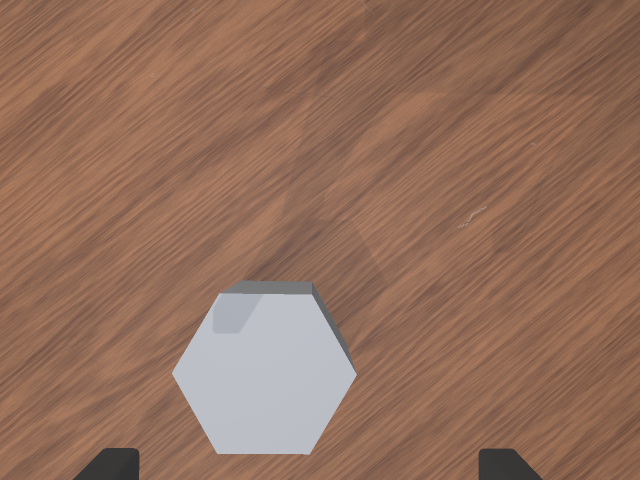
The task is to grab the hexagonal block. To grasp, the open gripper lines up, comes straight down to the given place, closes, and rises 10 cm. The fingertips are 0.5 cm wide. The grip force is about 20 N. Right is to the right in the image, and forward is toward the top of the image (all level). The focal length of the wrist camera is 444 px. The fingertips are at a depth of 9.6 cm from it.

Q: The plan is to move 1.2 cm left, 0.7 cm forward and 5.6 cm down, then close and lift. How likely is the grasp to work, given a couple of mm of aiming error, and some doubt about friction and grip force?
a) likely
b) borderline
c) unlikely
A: a

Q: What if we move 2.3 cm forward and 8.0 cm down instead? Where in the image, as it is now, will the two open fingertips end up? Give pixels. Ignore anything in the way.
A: (218, 304) and (402, 305)

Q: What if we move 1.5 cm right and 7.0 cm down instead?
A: (252, 369) and (446, 370)

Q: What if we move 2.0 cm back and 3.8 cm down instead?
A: (190, 468) and (431, 468)

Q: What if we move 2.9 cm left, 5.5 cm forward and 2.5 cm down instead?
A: (67, 214) and (337, 217)

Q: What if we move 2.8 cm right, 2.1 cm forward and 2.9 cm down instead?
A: (281, 338) and (537, 339)
